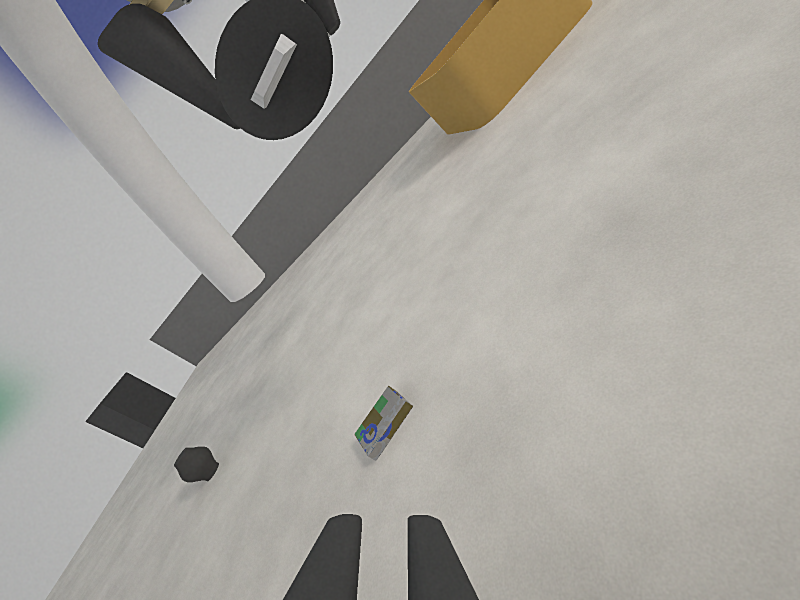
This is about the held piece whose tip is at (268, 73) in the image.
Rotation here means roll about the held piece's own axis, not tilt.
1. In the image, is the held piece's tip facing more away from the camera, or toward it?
Toward
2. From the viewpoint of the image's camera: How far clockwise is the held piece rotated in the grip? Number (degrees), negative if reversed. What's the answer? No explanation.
-16
